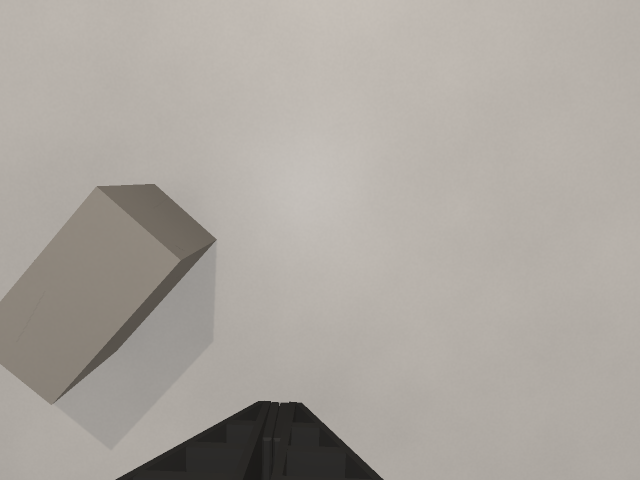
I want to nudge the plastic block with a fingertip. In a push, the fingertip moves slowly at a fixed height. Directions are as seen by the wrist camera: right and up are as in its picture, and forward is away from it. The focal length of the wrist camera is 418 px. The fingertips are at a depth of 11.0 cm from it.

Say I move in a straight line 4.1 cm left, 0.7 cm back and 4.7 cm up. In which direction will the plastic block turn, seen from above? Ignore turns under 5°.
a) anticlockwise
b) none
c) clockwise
a
